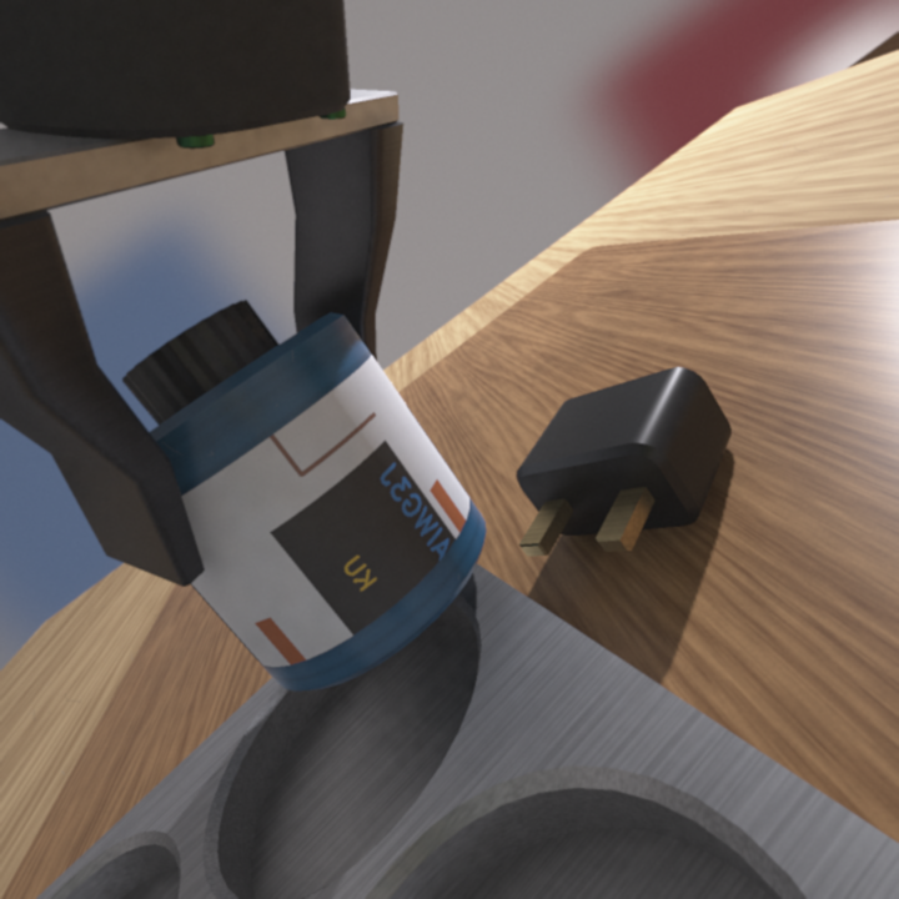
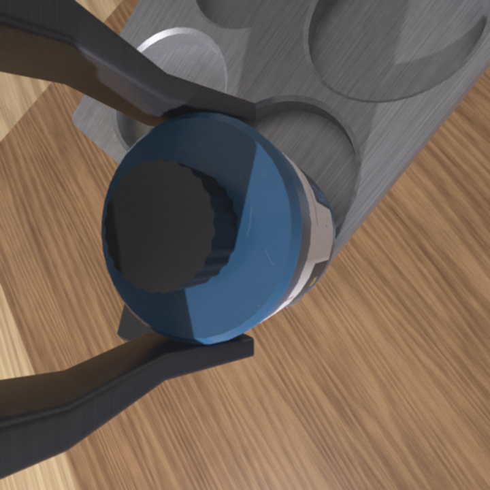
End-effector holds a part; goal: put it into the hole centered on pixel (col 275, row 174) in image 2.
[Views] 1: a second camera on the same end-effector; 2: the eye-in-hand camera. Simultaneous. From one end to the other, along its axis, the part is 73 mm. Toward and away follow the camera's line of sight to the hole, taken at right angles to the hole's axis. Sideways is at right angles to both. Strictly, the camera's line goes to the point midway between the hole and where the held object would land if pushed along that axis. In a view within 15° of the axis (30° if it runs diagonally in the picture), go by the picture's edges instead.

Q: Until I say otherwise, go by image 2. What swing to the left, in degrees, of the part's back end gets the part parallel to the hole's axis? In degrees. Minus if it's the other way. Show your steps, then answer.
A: Leading end at [262, 234]
50 mm back along its center line: [205, 230]
If it were straight, that would be at [207, 215]
The difference has a component of 2.0 px to the left
At about 3.04 px/mm, that's 2.0 / 3.04 = 0.7 mm
Its back end leans asin(0.7 / 50) = 1° that way, so its leading end points to the right
Answer: -1
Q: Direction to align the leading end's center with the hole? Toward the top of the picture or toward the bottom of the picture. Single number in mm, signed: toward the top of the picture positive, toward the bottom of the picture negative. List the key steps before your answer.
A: Leading end at [262, 234], hole at [275, 174]
Gap along the axis ≈ 7.5 mm
Pushed straight in, it lands at [268, 236]
Its miss has a component of 61.4 px toward the bottom of the picture
Scale that way ≈ 2.18 px/mm
Offset = 61.4 / 2.18 = 28.2 mm
Answer: 28.2
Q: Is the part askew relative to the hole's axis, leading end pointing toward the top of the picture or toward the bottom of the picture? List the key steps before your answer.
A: Leading end at [262, 234]
50 mm back along its center line: [205, 230]
If it were straight, that would be at [207, 215]
The difference has a component of 14.3 px toward the bottom of the picture
At about 3.39 px/mm, that's 14.3 / 3.39 = 4.2 mm
Its back end leans asin(4.2 / 50) = 5° that way, so its leading end points toward the top of the picture
Answer: up
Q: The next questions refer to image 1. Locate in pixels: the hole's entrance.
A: [340, 718]
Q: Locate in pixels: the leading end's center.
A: [383, 594]
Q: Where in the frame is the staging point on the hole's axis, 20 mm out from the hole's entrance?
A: [278, 659]
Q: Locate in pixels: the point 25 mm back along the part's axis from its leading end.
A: [322, 515]
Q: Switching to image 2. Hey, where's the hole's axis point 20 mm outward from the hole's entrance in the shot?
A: [261, 160]
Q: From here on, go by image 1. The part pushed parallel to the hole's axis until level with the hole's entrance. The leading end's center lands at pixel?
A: [402, 614]
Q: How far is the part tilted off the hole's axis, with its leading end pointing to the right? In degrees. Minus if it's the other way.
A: -4
